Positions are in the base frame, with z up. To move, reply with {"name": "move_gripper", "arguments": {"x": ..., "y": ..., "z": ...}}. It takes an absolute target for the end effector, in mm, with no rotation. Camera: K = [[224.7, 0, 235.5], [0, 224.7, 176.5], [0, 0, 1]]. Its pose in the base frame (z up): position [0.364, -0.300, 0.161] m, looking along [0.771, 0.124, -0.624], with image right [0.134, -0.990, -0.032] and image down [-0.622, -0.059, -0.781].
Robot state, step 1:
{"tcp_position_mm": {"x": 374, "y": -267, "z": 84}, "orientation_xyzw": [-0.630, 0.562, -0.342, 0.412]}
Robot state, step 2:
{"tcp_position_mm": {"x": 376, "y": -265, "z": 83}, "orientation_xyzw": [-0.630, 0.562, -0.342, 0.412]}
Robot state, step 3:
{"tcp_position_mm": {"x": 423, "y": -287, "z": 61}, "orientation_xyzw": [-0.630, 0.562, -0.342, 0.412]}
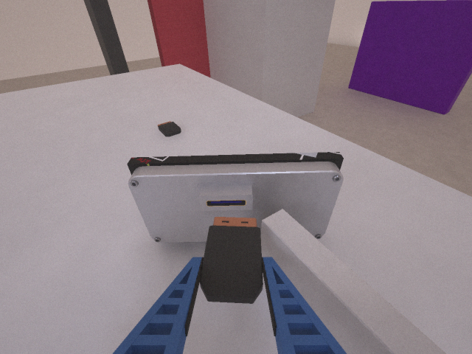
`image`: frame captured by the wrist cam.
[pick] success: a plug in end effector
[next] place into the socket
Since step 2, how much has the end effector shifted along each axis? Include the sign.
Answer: {"x": 47, "y": -22, "z": -22}

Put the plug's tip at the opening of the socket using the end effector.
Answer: {"name": "move_gripper", "arguments": {"x": 437, "y": -279, "z": 60}}

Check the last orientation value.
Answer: [-0.630, 0.562, -0.342, 0.412]
